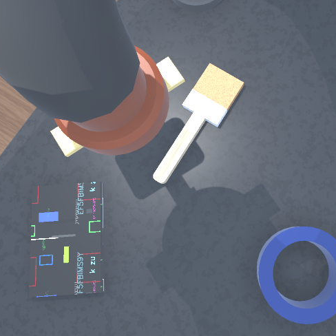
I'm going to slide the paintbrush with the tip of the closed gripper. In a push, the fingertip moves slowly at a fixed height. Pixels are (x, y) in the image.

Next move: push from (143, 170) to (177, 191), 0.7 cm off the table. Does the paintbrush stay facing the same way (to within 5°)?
No
